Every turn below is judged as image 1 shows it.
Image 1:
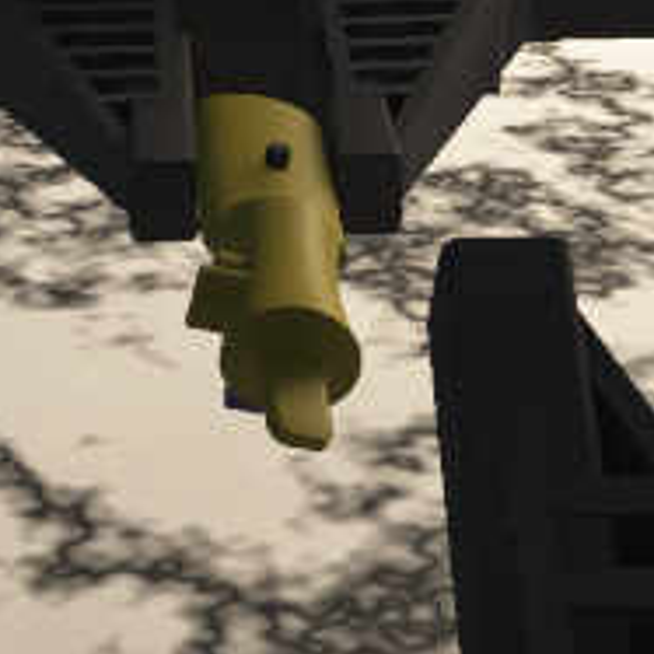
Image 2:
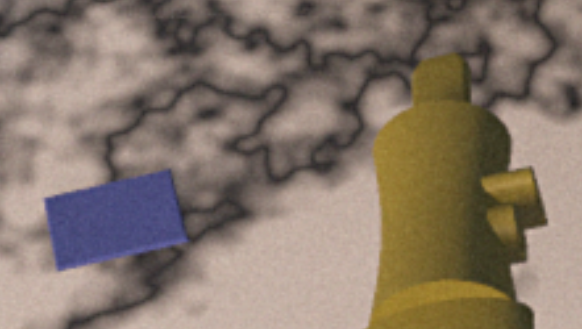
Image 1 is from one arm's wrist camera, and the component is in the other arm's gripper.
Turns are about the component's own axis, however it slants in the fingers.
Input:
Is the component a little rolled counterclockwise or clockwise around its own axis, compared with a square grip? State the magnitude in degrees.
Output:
Clockwise, 14.9 deg

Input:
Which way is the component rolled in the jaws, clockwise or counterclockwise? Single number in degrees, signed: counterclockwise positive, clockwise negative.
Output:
-14.9
